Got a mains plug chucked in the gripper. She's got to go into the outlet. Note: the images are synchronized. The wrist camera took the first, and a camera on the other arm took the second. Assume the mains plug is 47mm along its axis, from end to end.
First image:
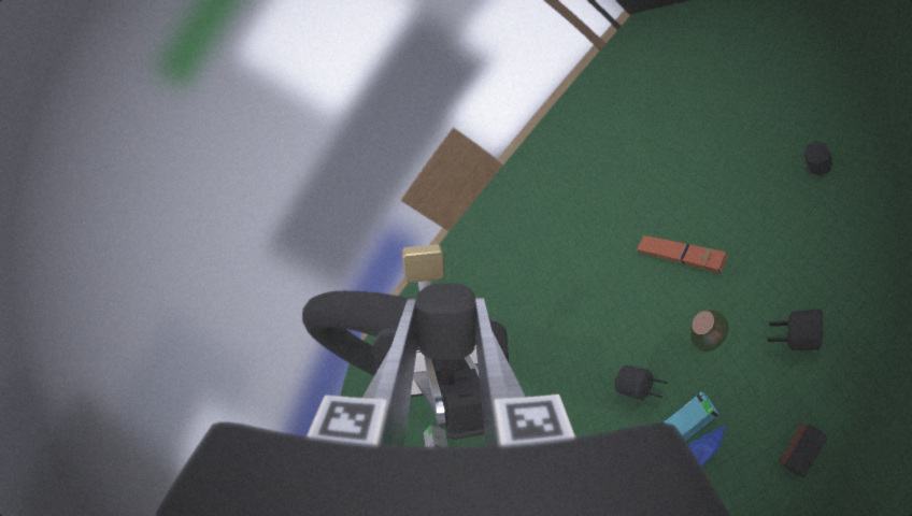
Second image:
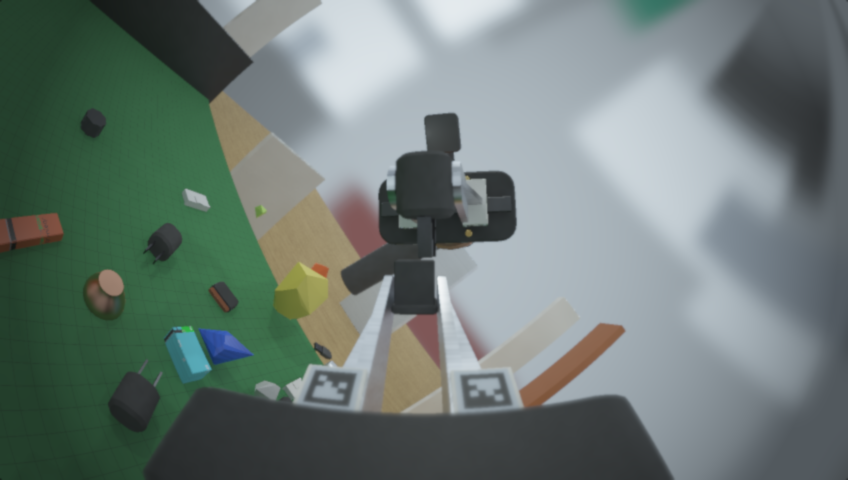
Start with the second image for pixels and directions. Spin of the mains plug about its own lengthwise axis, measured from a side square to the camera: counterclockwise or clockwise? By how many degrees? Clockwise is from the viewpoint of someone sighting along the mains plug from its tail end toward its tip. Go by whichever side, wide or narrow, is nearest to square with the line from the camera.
9° clockwise
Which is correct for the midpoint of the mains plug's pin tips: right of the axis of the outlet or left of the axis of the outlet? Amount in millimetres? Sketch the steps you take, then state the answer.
Tip at (427,257), outlet at (415,260)
Gap along the axis ≈ 1.7 mm
Pushed straight in, it lands at (427,261)
Its miss has a component of 12.4 px right
Scale that way ≈ 2.11 px/mm
Offset = 12.4 / 2.11 = 5.9 mm
Answer: 5.9 mm right
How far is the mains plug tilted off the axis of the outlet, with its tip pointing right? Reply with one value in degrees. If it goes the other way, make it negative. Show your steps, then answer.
Tip at (427,257)
30 mm back along its center line: (425,193)
If it were straight, that would be at (427,193)
The difference has a component of 1.9 px left
At about 2.14 px/mm, that's 1.9 / 2.14 = 0.9 mm
Its tail end leans asin(0.9 / 30) = 2° that way, so its tip points right
Answer: 2
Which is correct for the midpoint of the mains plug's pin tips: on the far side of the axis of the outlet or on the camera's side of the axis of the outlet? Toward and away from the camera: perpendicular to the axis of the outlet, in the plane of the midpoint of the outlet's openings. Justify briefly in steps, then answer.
The second image: tip at (427,257), outlet at (415,260)
The first image: tip at (448,375), outlet at (462,387)
Let g be the gap along the axis, d the offset away from the second image's camera, and s the offset to the right in the second image
s ≈ 5.9 mm
In the second image it looks 1.4 mm out along the axis: 1.0 g + 0.04 d = 1.4
In the first image it looks 6.0 mm out along the axis: 0.73 g - 0.67 d - 0.12 s = 6.0
Solving: g = 1.7 mm, d = -8.1 mm
Answer: Camera's side
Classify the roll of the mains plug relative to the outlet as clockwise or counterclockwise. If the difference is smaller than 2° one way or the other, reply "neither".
Clockwise
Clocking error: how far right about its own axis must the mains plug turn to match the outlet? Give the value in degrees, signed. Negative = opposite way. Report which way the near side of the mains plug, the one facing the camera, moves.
10
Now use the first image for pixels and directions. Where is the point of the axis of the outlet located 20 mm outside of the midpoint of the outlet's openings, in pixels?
(461,355)
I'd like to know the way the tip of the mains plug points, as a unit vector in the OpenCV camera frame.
[0.01, 0.94, 0.34]
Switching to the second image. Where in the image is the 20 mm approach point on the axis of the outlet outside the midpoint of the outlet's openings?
(415,219)
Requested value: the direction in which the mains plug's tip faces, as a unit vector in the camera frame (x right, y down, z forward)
[0.03, 1.00, -0.02]
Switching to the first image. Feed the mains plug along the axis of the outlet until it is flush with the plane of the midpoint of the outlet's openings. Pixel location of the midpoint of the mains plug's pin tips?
(448,378)
